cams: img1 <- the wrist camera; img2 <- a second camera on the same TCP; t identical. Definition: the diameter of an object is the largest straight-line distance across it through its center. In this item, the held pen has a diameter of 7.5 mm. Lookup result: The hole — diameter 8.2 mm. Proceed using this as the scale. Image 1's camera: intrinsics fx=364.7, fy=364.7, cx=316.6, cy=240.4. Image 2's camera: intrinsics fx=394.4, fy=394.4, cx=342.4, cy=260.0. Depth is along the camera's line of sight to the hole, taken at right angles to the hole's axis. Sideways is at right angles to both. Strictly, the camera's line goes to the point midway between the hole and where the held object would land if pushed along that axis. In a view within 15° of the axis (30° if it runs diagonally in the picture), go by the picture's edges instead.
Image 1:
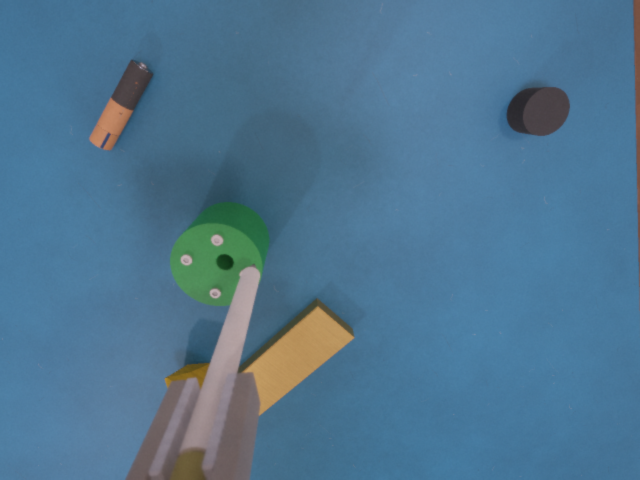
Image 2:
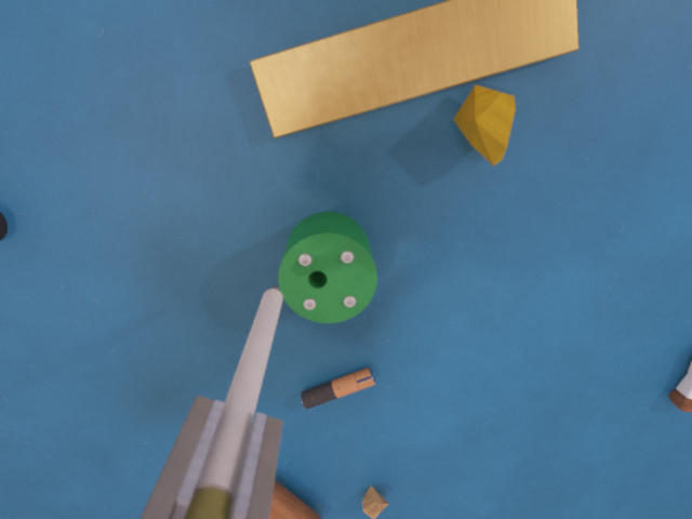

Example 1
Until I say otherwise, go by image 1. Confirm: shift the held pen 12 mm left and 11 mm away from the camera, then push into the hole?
Yes. It's already straight, so go ahead.
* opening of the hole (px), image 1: (224, 262)
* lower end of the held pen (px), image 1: (254, 264)
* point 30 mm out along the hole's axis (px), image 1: (209, 294)
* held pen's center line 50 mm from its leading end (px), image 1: (233, 332)
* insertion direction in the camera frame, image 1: [-0.03, -0.37, 0.93]
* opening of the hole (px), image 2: (317, 280)
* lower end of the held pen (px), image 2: (276, 285)
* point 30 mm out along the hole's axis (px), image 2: (315, 313)
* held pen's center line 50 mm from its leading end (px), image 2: (254, 360)
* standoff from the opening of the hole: 13 mm
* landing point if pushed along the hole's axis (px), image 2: (280, 273)
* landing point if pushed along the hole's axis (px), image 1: (257, 252)
